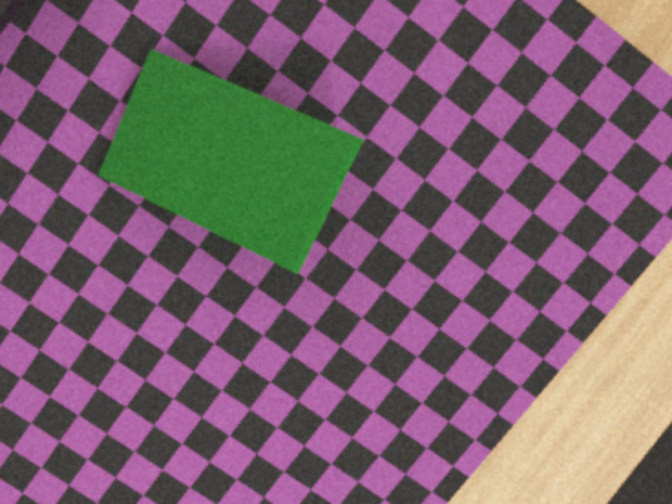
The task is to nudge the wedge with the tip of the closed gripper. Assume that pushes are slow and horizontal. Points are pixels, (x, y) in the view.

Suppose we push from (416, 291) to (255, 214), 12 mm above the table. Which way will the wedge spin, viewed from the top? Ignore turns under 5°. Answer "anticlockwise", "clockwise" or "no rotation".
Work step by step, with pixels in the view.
In the view, it goes mostly left.
The center of mass is at (247, 169).
The push's line passes below the center of mass.
Pushing left, below the center of mass, turns it clockwise.
Answer: clockwise
